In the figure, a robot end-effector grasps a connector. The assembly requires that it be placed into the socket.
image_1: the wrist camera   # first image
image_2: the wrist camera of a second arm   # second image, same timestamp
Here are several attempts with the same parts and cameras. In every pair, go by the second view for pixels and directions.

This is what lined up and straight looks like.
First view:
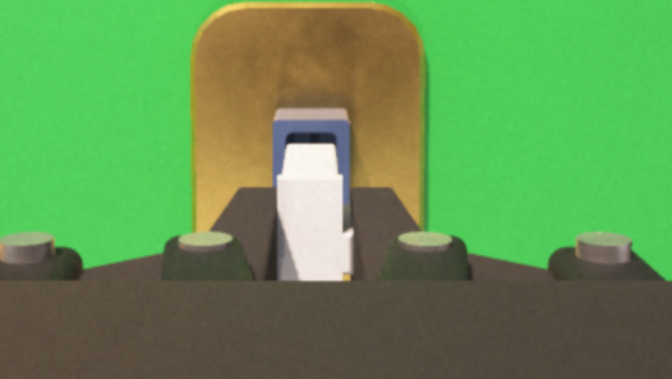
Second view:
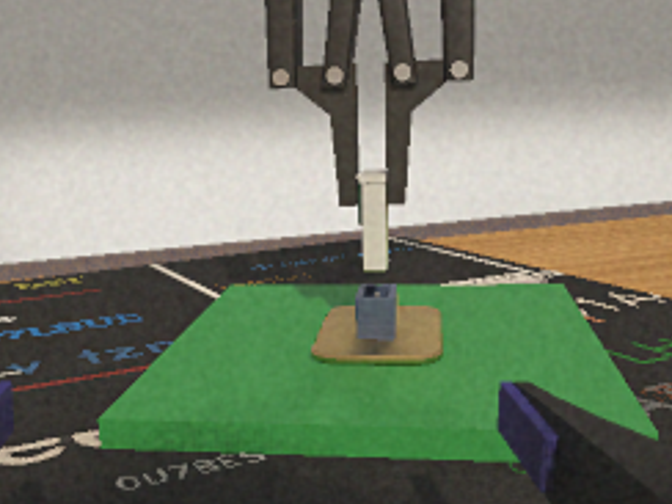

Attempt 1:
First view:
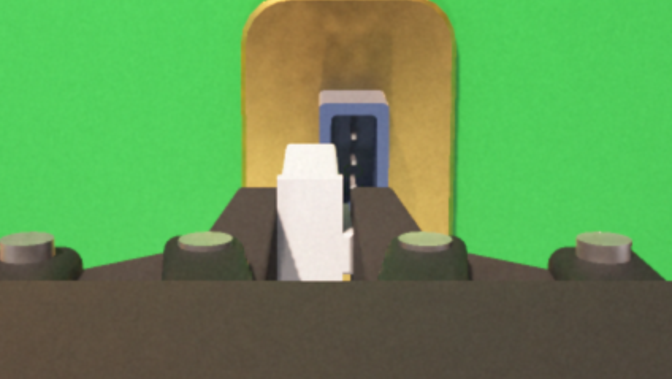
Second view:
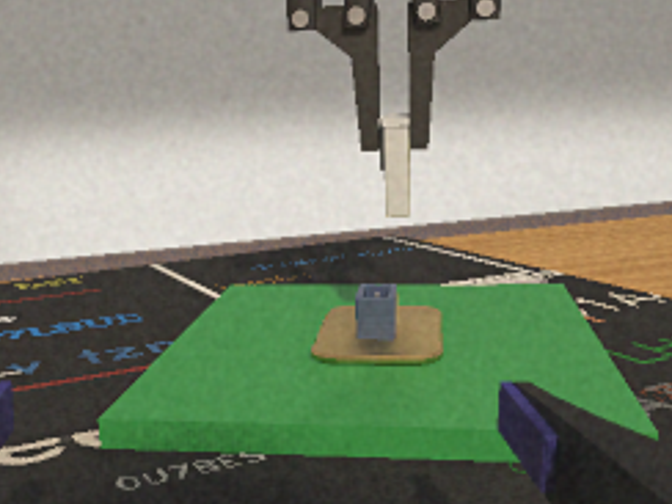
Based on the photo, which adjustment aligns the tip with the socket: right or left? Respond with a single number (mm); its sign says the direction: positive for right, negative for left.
-7
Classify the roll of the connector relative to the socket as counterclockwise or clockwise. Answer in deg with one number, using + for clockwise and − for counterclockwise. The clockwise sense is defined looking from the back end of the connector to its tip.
0
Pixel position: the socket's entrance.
[376, 290]
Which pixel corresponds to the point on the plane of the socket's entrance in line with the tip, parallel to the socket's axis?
[399, 291]
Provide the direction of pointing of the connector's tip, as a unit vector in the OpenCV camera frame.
[0.06, 0.97, 0.23]

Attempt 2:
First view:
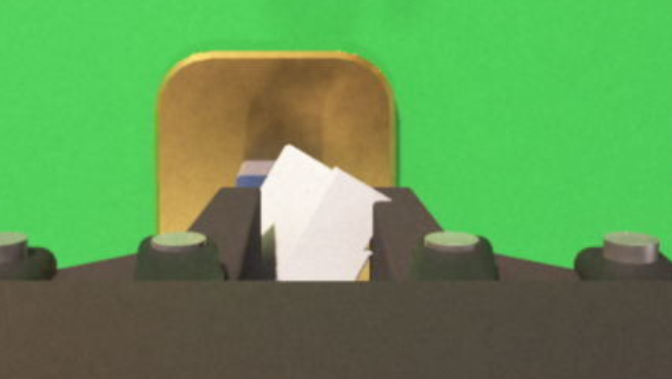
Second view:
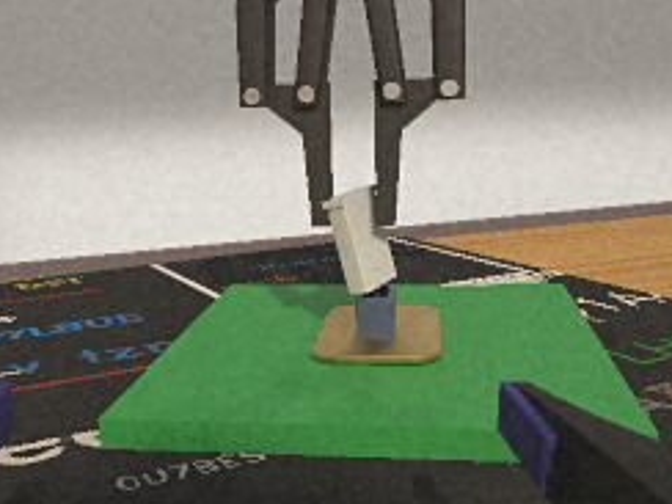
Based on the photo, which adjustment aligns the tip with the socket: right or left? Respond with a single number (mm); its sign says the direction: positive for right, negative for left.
1
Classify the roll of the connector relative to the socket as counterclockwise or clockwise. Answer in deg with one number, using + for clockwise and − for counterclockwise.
31
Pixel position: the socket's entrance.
[376, 290]
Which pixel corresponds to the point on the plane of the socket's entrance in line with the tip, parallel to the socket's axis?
[373, 295]
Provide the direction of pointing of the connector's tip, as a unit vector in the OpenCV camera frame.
[0.27, 0.95, 0.15]

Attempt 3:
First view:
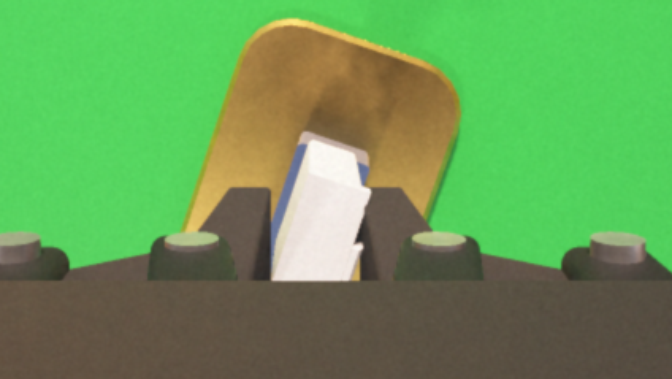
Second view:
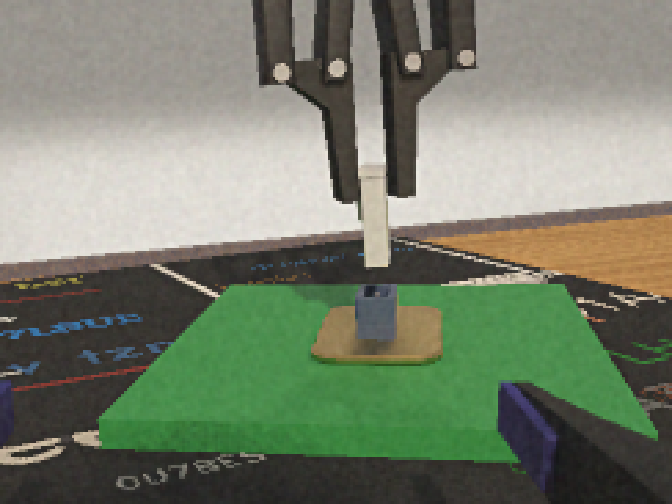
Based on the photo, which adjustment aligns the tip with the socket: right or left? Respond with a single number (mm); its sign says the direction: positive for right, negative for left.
-1
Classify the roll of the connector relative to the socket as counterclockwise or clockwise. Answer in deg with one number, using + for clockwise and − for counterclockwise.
0
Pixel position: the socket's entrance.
[376, 290]
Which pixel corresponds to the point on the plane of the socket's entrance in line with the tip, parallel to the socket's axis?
[378, 294]
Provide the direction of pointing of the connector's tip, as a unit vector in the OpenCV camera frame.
[0.08, 0.98, 0.18]
